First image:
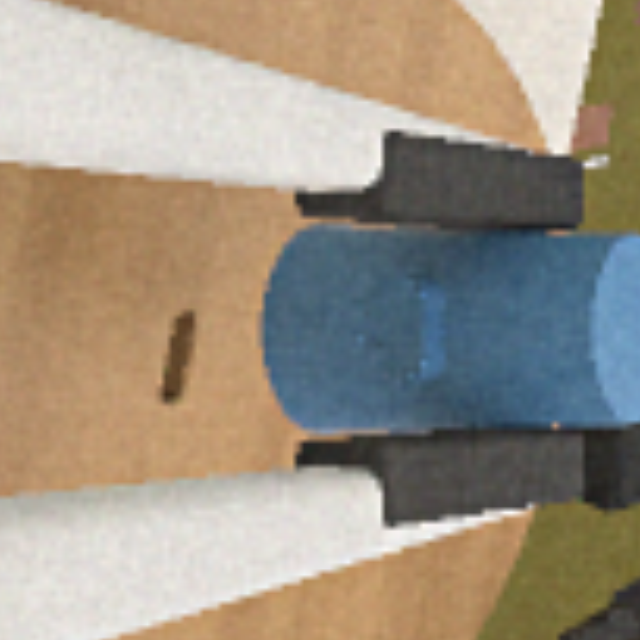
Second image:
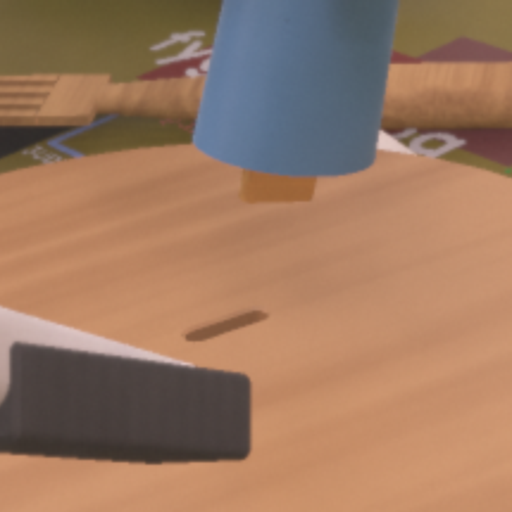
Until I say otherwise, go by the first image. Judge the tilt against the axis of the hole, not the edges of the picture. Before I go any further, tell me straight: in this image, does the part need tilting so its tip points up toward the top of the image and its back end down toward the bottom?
Yes

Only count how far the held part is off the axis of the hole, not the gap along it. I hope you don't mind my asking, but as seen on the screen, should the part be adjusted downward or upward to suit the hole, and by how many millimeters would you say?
Downward, 8.0 mm

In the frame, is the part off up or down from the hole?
up

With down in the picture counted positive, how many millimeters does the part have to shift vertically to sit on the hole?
8.0 mm
